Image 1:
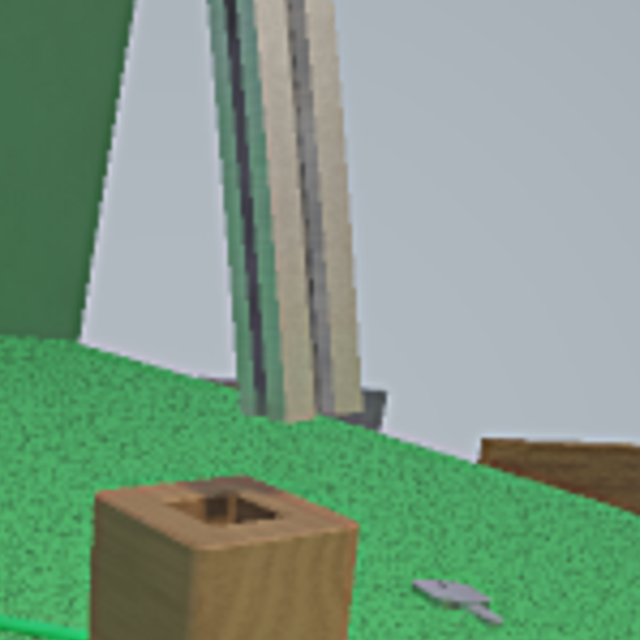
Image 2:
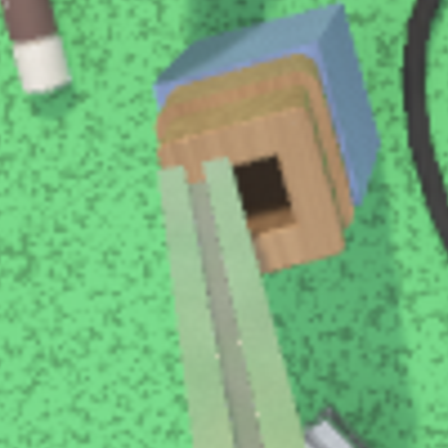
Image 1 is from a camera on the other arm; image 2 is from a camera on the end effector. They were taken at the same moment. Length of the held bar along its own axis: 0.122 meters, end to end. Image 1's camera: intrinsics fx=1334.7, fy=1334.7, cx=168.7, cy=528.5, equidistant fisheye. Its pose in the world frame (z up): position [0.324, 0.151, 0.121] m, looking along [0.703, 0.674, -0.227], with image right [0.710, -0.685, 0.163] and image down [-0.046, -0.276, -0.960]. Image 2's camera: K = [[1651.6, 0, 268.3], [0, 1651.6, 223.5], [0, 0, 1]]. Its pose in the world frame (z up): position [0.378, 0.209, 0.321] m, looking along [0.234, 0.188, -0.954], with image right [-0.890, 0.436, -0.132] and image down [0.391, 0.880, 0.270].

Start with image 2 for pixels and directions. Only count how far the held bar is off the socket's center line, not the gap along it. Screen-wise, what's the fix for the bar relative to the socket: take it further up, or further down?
Take it further down on the screen.

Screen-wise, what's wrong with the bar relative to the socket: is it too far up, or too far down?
It's too far up on the screen.

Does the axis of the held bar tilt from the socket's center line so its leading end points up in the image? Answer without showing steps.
Yes

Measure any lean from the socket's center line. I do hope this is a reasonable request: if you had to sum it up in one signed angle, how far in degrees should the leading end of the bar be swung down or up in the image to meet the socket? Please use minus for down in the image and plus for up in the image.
-6°

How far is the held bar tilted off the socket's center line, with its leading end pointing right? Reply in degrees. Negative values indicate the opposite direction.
-7

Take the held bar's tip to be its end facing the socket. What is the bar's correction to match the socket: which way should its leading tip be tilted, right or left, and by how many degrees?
Right, 7 degrees

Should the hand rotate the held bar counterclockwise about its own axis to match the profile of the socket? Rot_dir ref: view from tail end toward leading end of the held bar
Yes

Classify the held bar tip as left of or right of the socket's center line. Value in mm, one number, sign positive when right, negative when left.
-7
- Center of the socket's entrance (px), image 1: (225, 506)
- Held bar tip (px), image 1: (300, 412)
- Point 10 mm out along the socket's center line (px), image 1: (232, 421)
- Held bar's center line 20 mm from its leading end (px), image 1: (288, 233)
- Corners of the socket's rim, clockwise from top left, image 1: (160, 499), (235, 490), (290, 514), (214, 525)
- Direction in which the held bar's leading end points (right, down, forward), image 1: [0.08, 0.97, 0.24]
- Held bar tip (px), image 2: (199, 197)
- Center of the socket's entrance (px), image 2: (251, 200)
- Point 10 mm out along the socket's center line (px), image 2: (249, 216)
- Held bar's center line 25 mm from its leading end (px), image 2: (212, 261)
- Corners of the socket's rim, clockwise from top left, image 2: (206, 175), (276, 156), (296, 225), (226, 243)
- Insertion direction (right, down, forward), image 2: [0.02, -0.24, 0.97]
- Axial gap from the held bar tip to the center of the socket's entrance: 12 mm
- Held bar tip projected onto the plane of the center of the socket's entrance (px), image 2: (204, 179)
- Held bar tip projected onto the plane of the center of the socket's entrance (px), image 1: (291, 513)
